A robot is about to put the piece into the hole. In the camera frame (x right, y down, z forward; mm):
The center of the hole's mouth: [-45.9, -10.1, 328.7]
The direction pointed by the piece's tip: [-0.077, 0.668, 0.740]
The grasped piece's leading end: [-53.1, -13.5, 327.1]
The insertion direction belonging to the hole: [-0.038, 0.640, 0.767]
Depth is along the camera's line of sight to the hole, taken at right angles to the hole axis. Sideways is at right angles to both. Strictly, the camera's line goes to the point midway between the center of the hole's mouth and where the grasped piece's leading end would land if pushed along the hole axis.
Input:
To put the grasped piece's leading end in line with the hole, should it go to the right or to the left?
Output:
right
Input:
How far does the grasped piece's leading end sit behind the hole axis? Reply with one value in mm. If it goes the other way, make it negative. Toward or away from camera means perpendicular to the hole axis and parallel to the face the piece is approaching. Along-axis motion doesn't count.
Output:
3
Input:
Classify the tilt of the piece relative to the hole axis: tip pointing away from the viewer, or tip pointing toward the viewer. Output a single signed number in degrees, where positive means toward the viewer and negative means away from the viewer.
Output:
2
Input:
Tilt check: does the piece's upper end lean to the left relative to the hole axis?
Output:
no
